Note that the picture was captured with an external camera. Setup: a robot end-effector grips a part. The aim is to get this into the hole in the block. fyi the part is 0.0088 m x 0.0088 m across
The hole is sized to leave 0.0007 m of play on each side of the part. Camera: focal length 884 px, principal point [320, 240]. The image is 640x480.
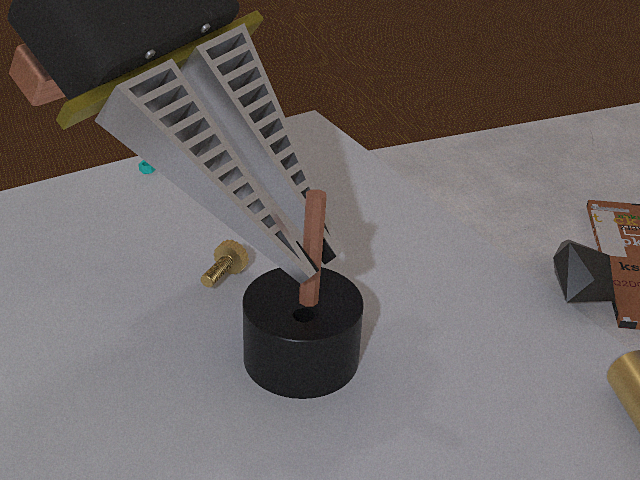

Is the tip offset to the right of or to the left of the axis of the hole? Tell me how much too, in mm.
Right, 2.1 mm
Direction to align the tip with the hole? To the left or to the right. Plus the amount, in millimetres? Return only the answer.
Left, 2.1 mm
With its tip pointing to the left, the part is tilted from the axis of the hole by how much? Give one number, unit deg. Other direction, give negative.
2
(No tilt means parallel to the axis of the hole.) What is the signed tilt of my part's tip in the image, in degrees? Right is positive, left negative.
-2°
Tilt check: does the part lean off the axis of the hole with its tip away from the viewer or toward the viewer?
Toward
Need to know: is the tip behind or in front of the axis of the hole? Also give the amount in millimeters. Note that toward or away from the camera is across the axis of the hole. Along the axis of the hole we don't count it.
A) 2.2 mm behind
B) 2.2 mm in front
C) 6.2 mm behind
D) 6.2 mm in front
C
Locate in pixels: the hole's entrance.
[303, 315]
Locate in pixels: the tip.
[308, 301]
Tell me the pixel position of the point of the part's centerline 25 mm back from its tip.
[311, 256]
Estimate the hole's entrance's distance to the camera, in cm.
41.8 cm
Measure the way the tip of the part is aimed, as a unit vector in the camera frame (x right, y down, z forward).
[-0.07, 0.86, 0.50]
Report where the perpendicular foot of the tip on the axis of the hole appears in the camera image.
[303, 309]
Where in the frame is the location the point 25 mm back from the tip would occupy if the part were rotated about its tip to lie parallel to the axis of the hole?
[310, 258]
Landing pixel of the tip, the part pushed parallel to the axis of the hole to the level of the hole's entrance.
[308, 306]
